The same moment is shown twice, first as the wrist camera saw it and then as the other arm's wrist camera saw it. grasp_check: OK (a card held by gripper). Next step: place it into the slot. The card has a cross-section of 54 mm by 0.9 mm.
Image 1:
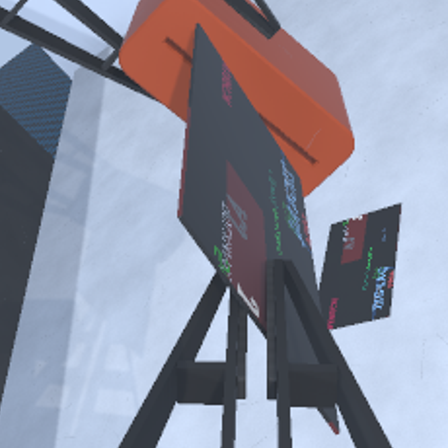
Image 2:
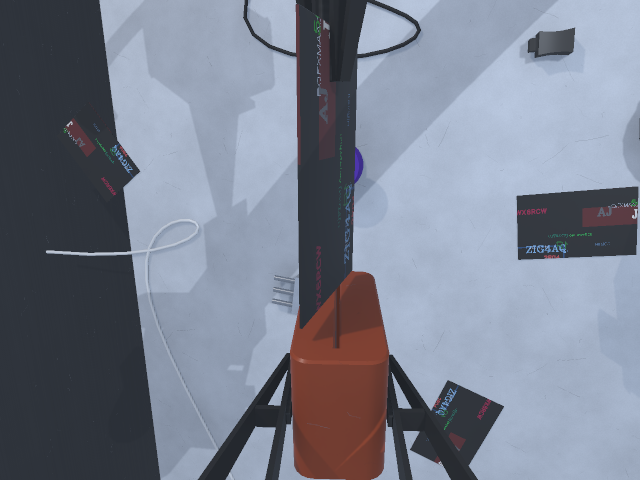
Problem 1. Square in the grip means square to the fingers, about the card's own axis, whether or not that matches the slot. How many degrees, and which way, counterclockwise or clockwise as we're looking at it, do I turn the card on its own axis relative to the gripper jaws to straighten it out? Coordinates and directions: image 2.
30 degrees clockwise

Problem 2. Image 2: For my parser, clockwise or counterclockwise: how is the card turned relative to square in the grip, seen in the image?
counterclockwise

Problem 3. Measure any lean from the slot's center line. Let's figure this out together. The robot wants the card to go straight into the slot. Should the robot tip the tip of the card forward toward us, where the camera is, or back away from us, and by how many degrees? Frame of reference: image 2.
Back away from us, 2 degrees.

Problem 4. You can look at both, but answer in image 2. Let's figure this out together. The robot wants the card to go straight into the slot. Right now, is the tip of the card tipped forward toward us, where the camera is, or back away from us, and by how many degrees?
Forward toward us, 2 degrees.

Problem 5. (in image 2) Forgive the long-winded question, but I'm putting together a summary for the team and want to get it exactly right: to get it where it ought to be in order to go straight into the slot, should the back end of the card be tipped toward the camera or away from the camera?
Toward

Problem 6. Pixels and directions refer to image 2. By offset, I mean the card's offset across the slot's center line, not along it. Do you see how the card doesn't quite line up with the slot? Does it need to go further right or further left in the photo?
It needs to go further right.

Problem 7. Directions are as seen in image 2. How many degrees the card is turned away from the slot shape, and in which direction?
17° clockwise
